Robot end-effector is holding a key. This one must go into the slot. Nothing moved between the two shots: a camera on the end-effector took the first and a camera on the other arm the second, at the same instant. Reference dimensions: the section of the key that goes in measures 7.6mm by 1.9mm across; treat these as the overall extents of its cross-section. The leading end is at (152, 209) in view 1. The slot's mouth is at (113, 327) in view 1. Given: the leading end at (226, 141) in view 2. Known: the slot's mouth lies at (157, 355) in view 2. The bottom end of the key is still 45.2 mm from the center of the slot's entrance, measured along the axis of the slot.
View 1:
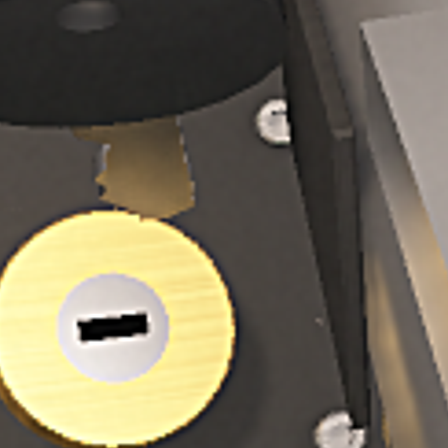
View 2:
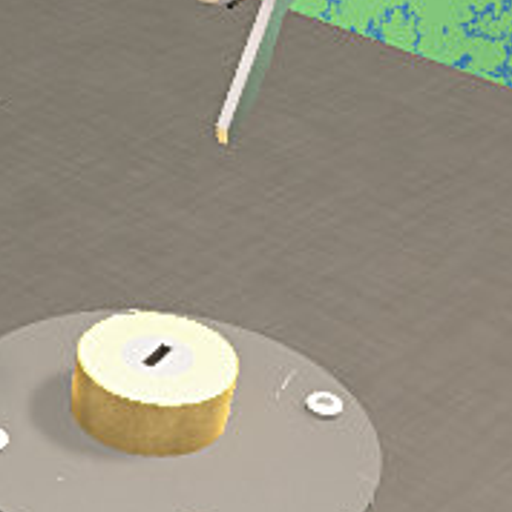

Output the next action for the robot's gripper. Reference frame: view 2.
Swing the key's top 9° left and 10° closer to the camera, pivoting on its leading end. Turn it 3° counterclockwise, as seen from its top. Move the key 4.6 mm left. Then push it straight in.
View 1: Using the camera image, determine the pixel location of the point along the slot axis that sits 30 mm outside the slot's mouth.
(150, 285)
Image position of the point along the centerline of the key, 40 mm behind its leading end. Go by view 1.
(98, 31)
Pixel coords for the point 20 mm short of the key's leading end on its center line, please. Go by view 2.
(270, 24)
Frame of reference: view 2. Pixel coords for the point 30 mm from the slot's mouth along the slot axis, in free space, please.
(183, 215)
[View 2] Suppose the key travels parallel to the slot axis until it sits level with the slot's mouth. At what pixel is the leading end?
(182, 361)
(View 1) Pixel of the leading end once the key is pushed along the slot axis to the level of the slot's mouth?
(96, 293)
